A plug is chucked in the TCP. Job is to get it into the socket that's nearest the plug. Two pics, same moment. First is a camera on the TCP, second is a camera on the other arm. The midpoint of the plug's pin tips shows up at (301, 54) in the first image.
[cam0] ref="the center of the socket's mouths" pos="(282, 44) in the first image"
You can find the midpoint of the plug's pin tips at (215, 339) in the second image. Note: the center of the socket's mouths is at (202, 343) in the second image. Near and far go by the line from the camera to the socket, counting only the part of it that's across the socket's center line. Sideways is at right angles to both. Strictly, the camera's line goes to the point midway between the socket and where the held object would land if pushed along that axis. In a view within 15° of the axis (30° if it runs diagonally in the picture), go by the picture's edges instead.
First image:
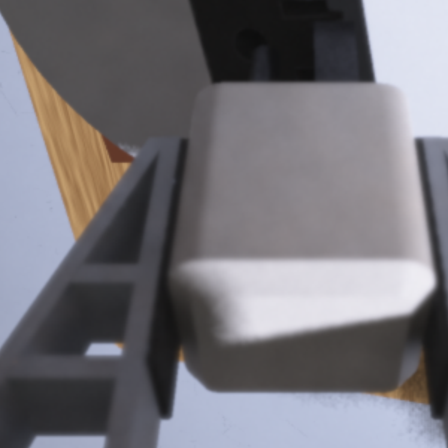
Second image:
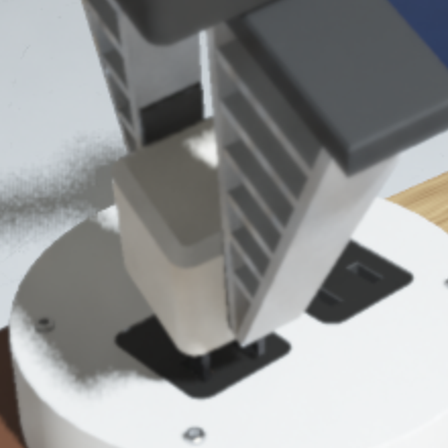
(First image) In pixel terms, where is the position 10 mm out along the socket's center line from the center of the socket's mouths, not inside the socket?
(263, 73)

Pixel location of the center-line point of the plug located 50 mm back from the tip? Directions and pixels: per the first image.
(301, 329)

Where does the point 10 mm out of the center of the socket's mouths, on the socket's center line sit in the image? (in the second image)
(201, 304)

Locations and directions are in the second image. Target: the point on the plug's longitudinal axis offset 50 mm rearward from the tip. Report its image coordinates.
(203, 188)

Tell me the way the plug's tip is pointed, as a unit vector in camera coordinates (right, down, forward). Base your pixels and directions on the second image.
[0.07, 0.50, 0.86]

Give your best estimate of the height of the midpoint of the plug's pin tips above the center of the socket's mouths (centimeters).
0.36 cm

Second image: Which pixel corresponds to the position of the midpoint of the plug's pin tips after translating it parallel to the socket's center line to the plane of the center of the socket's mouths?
(215, 353)

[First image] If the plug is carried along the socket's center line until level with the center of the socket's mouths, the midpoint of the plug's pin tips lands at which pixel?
(307, 44)

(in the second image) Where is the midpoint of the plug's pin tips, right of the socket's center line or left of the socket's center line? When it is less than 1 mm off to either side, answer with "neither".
right

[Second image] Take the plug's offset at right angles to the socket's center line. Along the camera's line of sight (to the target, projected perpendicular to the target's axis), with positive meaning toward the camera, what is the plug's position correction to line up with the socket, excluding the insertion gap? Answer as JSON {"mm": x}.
{"mm": -3.6}

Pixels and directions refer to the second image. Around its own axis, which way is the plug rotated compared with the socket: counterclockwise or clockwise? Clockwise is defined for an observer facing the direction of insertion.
clockwise

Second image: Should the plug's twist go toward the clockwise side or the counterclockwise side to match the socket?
counterclockwise

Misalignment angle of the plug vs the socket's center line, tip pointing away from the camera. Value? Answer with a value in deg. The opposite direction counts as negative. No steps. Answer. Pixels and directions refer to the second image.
19.2

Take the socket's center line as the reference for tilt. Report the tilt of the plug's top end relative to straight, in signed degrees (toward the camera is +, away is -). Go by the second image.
+19.2°
